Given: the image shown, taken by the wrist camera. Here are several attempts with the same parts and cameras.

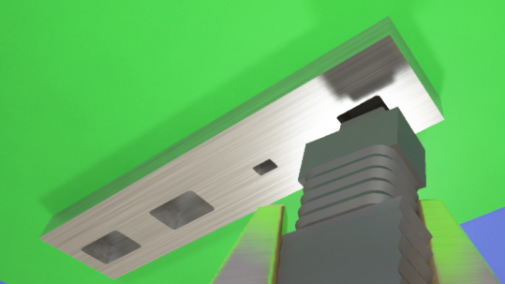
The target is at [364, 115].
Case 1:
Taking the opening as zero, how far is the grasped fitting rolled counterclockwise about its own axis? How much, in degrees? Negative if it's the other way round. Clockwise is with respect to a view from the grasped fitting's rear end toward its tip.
-3
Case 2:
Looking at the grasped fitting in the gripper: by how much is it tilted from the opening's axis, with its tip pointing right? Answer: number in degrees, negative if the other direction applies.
3
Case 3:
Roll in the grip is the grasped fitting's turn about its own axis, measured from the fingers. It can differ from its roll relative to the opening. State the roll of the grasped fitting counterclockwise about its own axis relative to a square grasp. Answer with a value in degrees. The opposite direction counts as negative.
30
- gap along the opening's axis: 7 mm

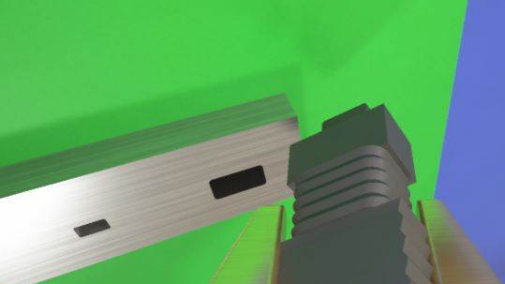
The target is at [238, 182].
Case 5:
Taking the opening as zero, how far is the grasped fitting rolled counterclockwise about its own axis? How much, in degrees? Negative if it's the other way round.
29
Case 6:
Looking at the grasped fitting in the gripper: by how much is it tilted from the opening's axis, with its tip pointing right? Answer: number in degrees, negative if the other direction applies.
21
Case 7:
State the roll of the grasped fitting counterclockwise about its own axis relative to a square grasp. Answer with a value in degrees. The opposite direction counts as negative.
29
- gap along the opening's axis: 4 mm

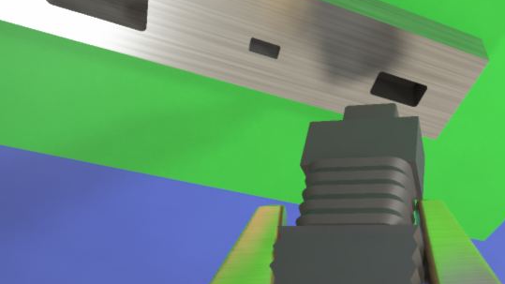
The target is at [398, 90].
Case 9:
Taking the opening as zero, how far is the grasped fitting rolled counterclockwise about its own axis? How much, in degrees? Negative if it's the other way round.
33
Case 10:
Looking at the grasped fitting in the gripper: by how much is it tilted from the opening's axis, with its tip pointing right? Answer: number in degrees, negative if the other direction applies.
10
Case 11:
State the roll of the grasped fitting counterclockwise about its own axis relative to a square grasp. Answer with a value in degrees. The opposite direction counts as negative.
12
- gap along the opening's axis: 9 mm

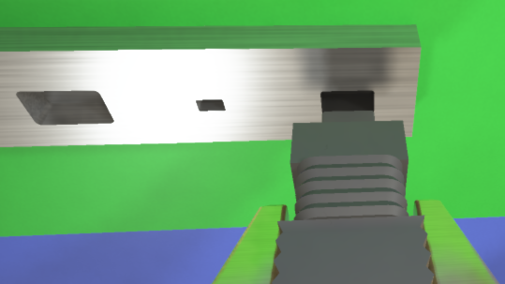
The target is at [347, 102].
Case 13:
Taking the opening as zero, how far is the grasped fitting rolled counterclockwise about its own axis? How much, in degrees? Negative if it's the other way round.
0
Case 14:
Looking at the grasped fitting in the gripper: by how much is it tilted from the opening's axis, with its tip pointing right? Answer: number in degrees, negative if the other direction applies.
0
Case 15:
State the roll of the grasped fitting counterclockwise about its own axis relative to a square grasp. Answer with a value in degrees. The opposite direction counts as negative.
0
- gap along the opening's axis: 7 mm

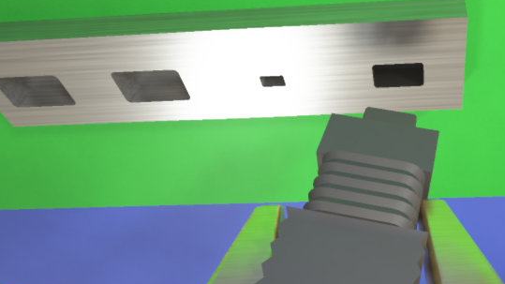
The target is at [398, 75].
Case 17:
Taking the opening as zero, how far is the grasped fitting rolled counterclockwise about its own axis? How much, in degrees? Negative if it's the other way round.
-6
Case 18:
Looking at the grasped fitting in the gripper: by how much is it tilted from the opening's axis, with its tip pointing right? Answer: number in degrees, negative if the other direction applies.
10
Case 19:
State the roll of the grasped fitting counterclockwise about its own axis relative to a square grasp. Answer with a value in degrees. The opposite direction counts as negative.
0
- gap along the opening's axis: 16 mm

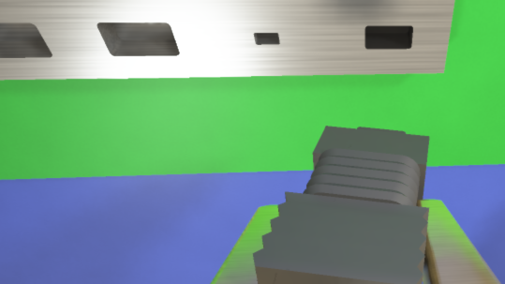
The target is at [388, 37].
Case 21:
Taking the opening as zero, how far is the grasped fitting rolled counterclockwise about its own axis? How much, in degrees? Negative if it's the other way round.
0
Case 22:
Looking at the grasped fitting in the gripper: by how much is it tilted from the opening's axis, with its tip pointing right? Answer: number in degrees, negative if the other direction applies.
10
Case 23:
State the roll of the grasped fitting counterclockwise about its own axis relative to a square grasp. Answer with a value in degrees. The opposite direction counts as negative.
-1
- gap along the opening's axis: 30 mm

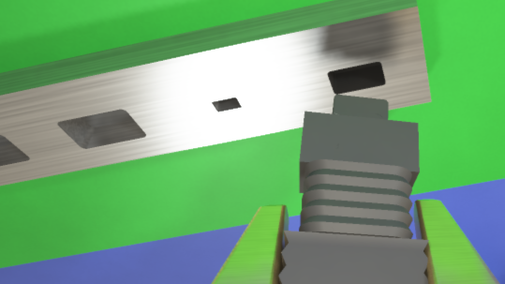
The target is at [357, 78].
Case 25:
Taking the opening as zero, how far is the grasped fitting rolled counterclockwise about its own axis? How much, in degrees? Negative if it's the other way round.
-19
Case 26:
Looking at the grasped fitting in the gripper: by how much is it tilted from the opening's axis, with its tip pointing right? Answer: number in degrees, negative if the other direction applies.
5
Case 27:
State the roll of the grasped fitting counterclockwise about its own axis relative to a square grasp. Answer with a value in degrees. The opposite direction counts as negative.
-6
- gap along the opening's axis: 10 mm

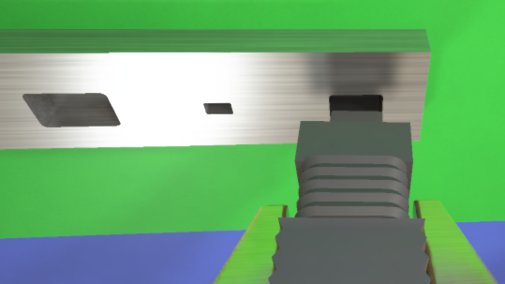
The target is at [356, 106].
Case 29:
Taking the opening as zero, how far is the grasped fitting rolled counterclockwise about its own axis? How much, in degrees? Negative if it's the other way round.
0
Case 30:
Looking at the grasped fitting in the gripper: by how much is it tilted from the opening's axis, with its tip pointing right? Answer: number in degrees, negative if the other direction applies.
3
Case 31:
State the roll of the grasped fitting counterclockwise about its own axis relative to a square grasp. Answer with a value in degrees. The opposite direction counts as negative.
0
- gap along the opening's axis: 5 mm
